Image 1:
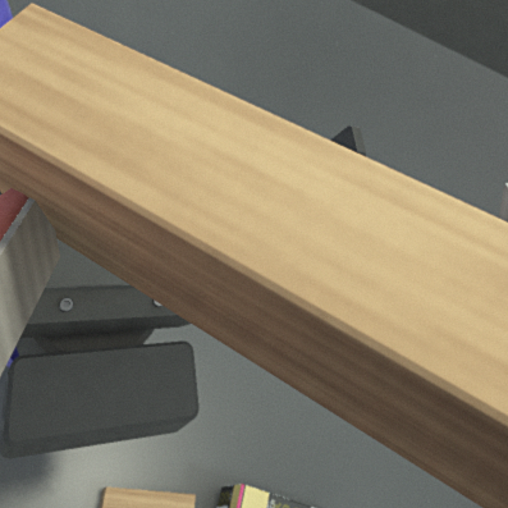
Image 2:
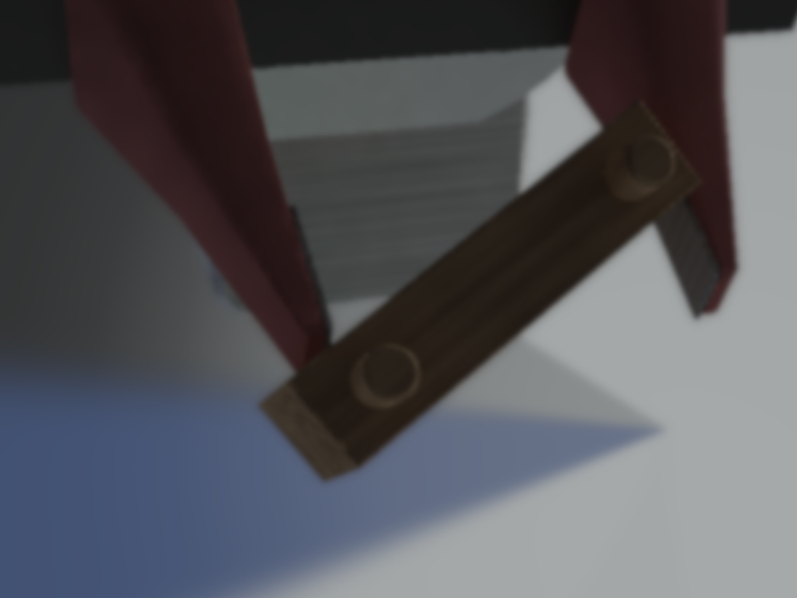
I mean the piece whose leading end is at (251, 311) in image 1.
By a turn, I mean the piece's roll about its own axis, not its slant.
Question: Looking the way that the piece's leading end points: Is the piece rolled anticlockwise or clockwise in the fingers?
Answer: clockwise

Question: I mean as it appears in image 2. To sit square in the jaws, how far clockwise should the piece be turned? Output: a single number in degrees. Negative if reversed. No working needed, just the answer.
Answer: +30

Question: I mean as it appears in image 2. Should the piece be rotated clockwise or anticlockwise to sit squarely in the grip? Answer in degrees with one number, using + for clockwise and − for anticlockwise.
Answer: +30

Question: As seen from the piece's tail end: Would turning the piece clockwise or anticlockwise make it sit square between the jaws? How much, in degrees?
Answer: 30° anticlockwise
